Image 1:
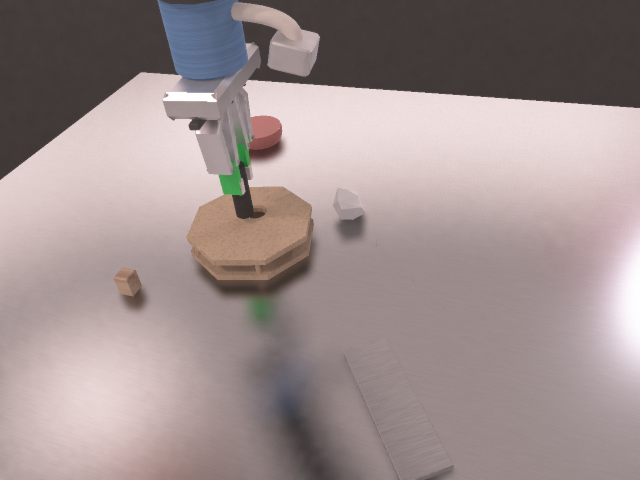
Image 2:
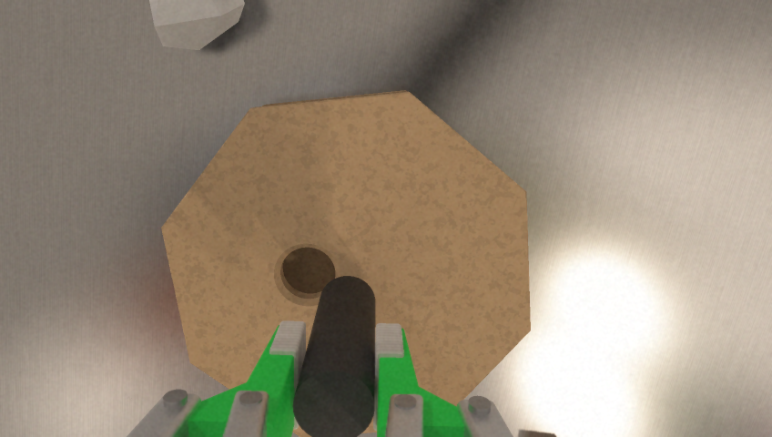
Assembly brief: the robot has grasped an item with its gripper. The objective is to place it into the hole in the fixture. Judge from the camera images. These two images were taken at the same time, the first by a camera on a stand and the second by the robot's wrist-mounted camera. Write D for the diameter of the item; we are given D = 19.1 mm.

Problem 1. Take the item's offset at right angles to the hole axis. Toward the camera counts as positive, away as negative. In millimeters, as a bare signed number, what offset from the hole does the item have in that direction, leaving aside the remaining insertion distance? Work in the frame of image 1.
11.0

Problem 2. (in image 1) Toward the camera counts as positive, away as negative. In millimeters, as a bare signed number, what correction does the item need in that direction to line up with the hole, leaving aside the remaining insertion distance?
-11.0

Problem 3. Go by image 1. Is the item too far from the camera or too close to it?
Too close to the camera, by 11.0 mm.

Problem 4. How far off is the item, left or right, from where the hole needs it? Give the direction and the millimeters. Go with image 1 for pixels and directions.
11.7 mm left

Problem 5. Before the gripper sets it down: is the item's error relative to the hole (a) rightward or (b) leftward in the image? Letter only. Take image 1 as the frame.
b

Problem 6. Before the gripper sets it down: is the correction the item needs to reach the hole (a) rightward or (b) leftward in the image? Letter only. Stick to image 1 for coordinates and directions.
a
